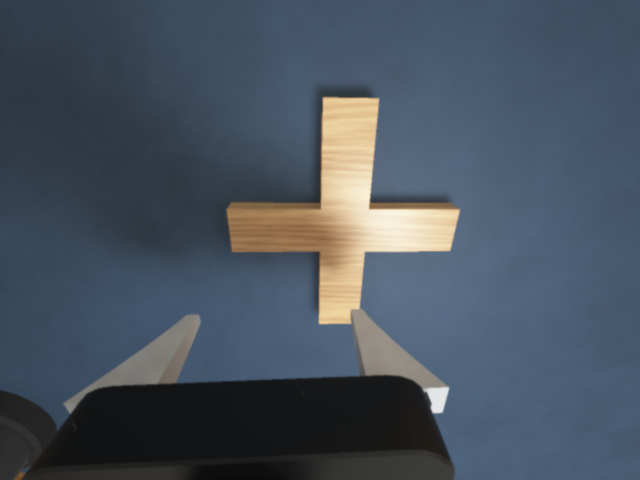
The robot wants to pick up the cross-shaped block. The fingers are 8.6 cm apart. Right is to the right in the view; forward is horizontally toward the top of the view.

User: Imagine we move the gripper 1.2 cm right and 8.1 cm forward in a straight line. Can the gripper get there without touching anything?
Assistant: Yes
